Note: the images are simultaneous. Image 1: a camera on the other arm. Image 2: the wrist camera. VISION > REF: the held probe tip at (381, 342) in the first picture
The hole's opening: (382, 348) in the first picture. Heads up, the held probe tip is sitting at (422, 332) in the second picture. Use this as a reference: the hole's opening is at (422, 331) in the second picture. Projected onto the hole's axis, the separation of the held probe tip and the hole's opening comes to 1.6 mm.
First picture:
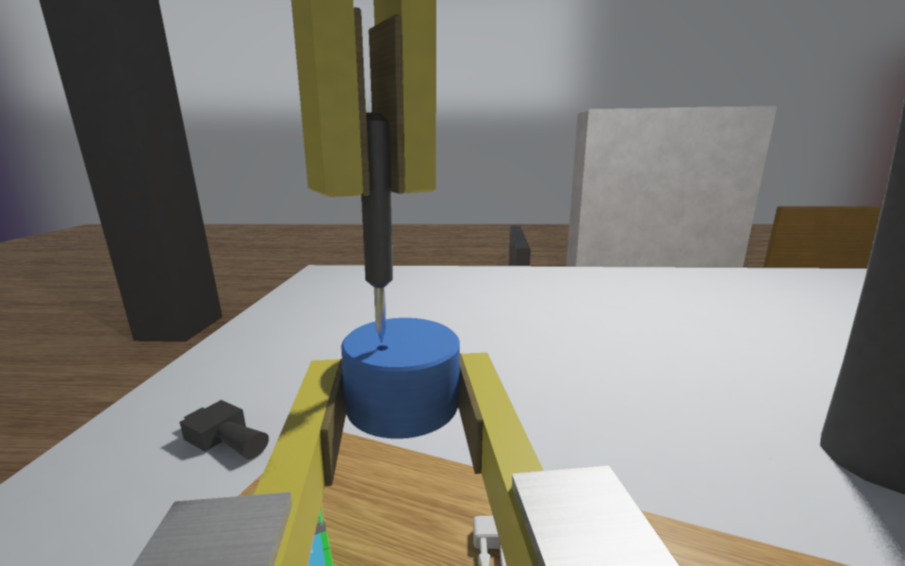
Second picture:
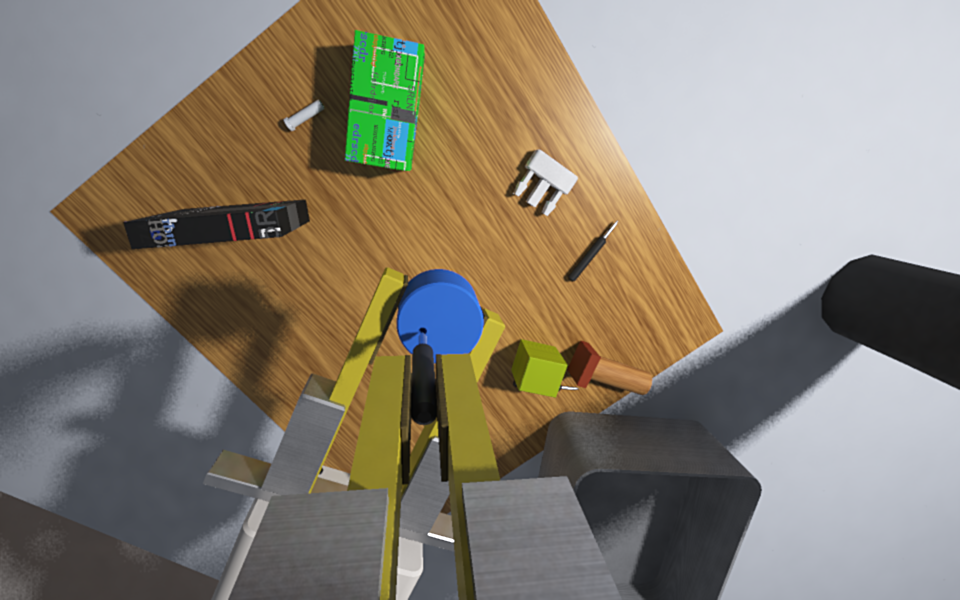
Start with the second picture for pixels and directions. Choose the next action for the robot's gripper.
It's lined up and straight, so push it straight in.
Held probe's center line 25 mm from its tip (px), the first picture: (378, 250)
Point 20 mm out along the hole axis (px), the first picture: (379, 276)
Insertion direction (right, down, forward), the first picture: [-0.02, 0.95, 0.32]
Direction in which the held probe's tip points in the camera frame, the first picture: [-0.02, 0.95, 0.32]
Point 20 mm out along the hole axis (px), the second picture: (423, 353)
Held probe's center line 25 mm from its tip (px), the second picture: (423, 362)
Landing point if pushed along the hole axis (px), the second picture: (422, 331)
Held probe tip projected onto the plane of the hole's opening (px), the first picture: (381, 347)
